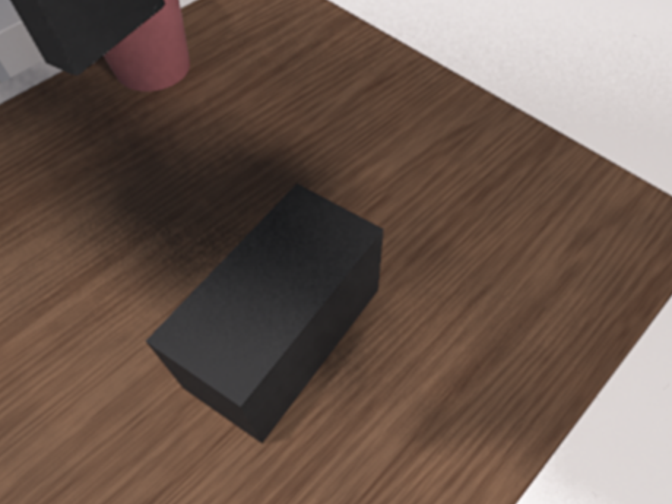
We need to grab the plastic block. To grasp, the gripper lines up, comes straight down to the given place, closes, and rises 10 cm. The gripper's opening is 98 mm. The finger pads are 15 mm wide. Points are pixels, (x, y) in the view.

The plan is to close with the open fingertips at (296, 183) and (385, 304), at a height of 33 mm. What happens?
It slips out as the fingers close.
